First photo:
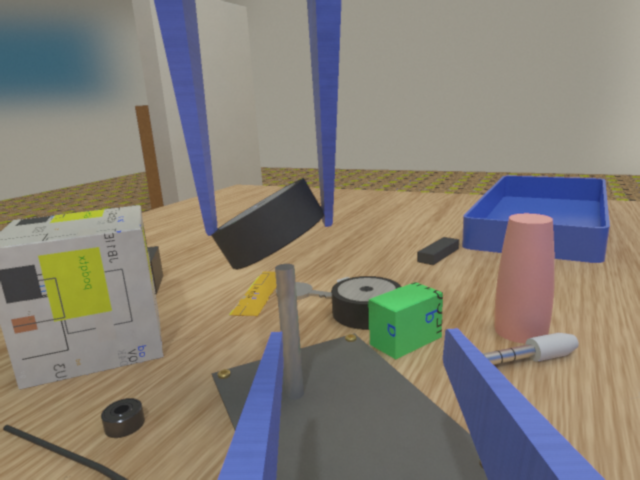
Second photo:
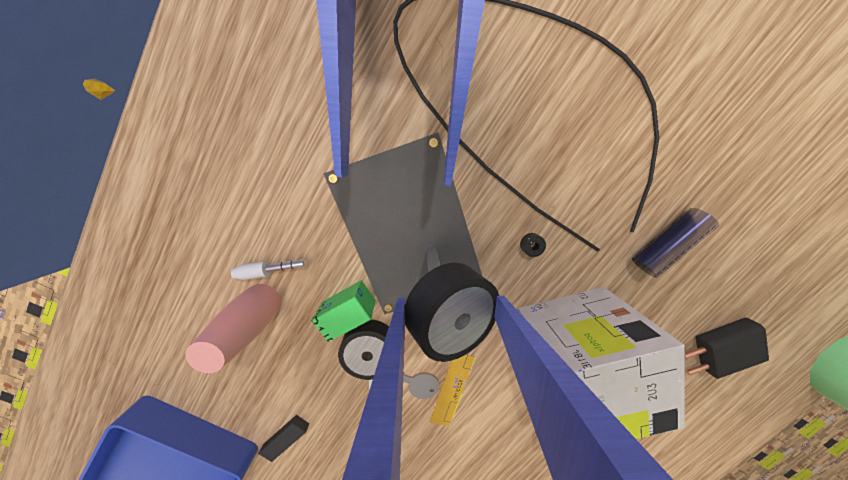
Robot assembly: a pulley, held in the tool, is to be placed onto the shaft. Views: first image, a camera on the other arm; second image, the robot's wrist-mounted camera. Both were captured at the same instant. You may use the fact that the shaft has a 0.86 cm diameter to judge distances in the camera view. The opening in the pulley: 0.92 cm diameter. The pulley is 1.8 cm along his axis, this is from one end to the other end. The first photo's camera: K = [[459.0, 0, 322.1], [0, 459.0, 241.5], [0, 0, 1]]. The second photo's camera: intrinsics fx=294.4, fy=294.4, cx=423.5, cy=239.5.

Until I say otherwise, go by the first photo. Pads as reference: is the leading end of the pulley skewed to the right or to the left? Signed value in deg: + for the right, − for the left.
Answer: 27
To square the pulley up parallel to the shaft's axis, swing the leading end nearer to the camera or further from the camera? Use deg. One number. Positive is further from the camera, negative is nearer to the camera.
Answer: 8
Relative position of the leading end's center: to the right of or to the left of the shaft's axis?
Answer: left
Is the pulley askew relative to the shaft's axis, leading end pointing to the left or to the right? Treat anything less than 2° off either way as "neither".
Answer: right
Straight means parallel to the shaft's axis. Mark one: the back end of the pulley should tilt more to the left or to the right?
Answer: right
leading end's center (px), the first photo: (279, 241)
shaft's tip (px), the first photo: (284, 266)
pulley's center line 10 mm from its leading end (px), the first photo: (266, 221)
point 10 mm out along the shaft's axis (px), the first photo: (282, 245)
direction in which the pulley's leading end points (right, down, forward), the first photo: [0.50, 0.84, 0.19]
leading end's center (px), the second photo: (442, 301)
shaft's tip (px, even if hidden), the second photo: (438, 291)
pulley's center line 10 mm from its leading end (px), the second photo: (453, 312)
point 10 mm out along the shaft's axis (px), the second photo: (439, 299)
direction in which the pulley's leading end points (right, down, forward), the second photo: [-0.48, -0.37, 0.80]
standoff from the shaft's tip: 12 mm
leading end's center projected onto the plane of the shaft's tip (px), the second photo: (440, 291)
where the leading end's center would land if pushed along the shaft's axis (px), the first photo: (281, 267)
